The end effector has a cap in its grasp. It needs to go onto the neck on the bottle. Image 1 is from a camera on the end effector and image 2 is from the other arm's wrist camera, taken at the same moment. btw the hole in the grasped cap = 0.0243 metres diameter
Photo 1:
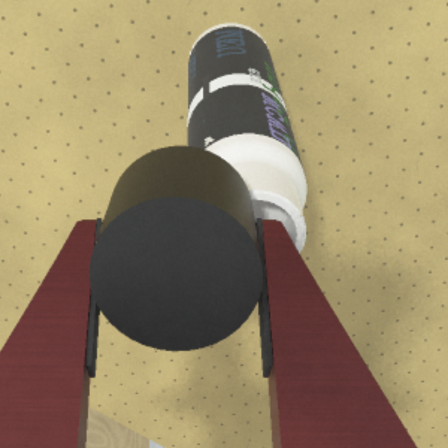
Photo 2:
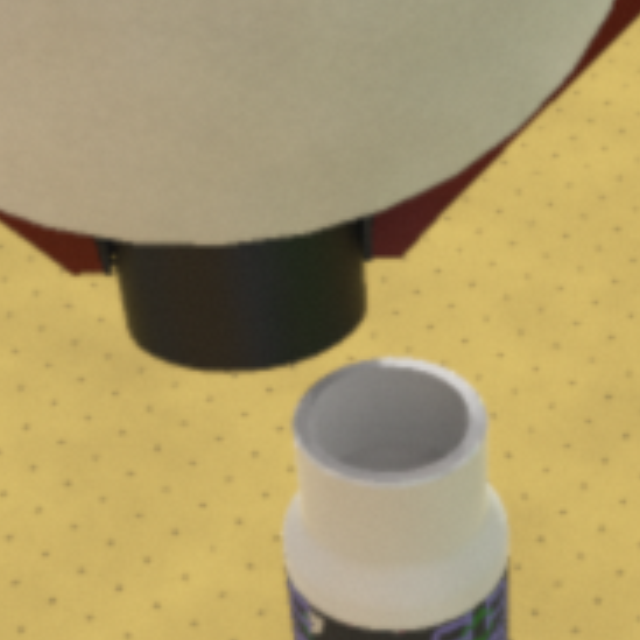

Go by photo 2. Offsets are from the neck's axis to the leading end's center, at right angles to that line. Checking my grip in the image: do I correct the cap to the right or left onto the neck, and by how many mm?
Right, 16 mm
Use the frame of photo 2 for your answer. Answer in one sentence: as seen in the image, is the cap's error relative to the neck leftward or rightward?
Its error is leftward.
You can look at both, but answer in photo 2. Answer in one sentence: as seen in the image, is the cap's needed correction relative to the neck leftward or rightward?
Its needed correction is rightward.
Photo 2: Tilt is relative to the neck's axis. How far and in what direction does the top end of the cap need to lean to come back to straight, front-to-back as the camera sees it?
9° toward the camera
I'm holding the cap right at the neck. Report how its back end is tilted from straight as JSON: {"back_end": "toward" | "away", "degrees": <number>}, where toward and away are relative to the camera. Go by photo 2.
{"back_end": "away", "degrees": 9}
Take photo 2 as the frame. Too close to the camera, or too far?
Too far.
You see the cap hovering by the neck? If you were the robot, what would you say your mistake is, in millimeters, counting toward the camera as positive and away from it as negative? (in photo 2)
-11 mm
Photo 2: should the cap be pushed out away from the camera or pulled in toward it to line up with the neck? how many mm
pulled in toward the camera, 11 mm
